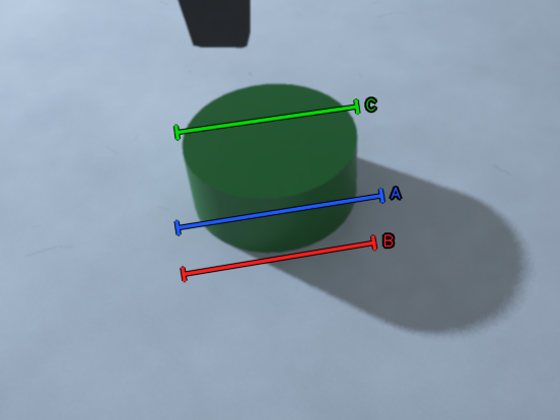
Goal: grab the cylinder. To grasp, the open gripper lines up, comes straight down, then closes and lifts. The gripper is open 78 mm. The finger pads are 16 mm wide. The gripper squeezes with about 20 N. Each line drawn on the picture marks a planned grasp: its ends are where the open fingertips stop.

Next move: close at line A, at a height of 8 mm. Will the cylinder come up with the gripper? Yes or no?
Yes
